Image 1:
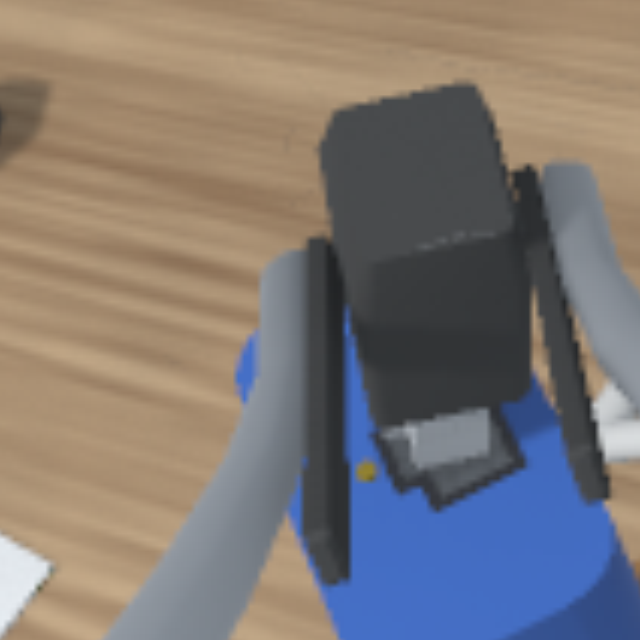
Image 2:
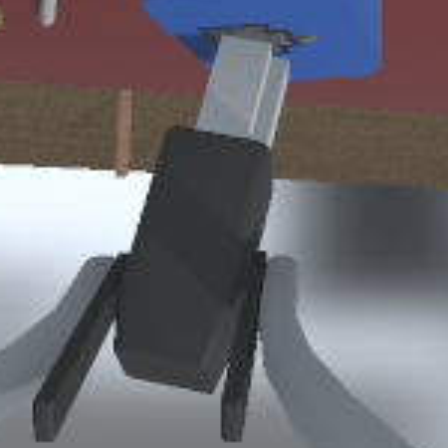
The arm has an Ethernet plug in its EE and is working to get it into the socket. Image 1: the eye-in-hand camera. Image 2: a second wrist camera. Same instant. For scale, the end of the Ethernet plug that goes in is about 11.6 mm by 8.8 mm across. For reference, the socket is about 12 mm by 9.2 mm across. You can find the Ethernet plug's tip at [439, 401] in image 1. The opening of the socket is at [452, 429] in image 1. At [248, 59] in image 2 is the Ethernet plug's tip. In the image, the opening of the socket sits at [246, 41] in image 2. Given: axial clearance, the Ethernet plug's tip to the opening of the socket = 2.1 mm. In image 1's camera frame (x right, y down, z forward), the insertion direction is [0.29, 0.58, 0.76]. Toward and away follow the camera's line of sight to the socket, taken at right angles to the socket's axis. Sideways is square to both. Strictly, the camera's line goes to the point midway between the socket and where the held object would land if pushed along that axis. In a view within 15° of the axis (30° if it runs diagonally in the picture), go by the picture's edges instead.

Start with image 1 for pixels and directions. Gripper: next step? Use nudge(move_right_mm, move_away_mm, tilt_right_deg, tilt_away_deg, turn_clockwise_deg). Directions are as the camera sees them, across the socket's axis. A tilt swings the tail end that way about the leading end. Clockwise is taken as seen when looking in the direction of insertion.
nudge(-0.1, -1.8, -8, 17, -11)
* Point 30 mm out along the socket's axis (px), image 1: [349, 225]
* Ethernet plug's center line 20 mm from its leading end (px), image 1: [431, 307]
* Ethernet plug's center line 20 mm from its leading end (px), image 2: [213, 193]
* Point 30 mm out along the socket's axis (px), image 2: [242, 265]
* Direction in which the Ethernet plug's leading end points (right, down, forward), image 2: [0.19, -0.86, 0.48]
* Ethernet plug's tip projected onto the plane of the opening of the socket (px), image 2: [249, 44]
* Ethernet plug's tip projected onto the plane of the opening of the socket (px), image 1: [445, 414]
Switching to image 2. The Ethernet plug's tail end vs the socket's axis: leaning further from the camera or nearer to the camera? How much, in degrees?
14° nearer
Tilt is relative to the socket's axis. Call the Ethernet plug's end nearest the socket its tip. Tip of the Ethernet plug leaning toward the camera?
No
